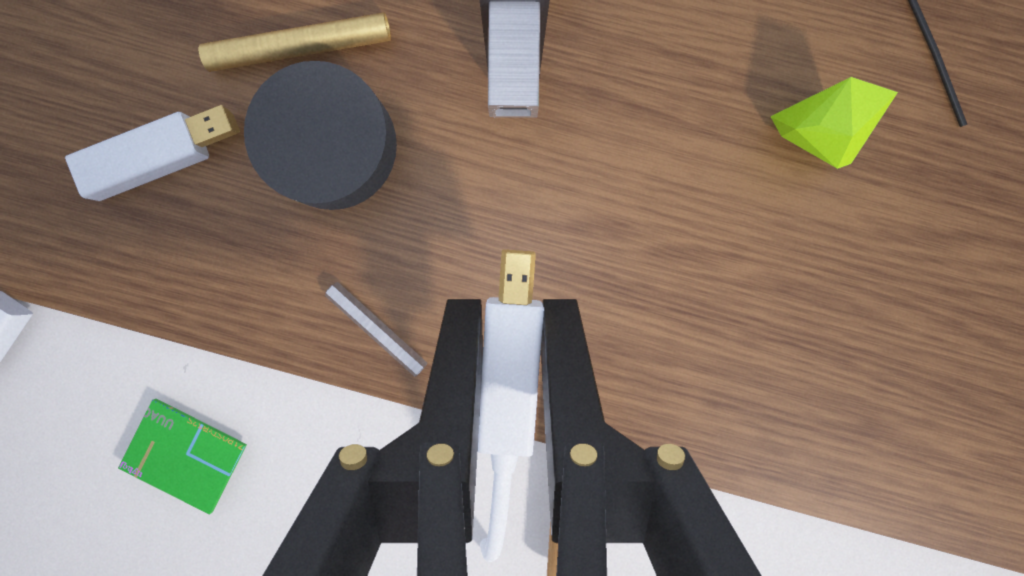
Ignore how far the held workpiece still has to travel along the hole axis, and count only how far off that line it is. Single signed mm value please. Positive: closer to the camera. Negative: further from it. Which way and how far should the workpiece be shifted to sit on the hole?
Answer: 2.0

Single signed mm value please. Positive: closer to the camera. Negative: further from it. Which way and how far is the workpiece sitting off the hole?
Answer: -2.0

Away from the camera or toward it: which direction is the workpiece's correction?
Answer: Toward the camera.

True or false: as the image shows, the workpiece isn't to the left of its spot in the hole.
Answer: True

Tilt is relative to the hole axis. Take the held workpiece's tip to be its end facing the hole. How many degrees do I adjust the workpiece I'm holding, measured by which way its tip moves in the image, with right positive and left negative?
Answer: -3.3°

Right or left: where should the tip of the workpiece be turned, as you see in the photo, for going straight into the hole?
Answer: left

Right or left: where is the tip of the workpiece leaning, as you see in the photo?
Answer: right

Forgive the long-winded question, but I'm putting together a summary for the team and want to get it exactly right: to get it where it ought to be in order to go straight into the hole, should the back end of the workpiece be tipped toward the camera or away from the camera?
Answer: Toward

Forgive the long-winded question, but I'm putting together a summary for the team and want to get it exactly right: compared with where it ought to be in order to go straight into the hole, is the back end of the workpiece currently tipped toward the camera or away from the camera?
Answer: Away

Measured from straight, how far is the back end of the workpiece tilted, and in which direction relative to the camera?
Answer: 8.3°, away from the camera
